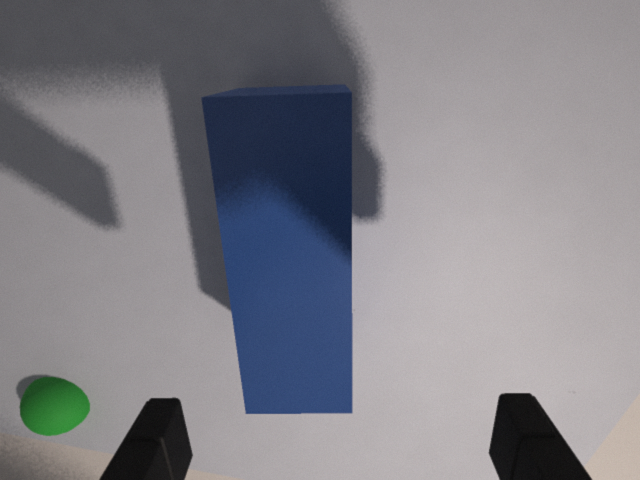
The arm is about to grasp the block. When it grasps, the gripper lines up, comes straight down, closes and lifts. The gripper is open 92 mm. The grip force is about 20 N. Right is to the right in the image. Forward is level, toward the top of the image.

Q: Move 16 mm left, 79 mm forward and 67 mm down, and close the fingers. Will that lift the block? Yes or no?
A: Yes
